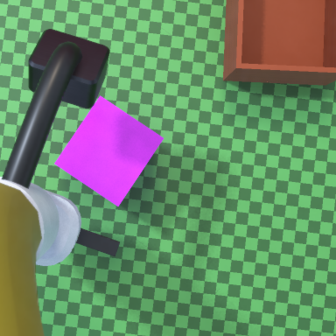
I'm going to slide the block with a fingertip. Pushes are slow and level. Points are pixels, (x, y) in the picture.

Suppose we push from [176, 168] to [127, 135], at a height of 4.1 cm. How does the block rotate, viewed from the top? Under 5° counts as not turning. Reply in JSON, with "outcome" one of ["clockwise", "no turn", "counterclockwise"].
{"outcome": "counterclockwise"}
